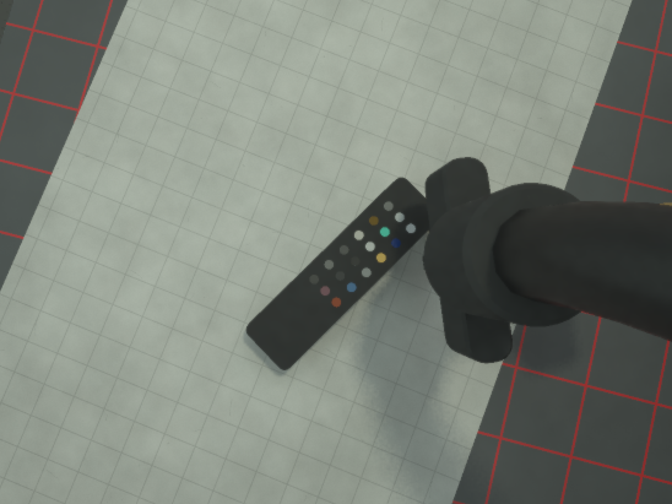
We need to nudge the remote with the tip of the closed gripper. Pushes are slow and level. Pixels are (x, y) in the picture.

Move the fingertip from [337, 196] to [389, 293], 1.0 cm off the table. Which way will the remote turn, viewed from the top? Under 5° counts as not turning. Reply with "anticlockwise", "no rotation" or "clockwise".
clockwise
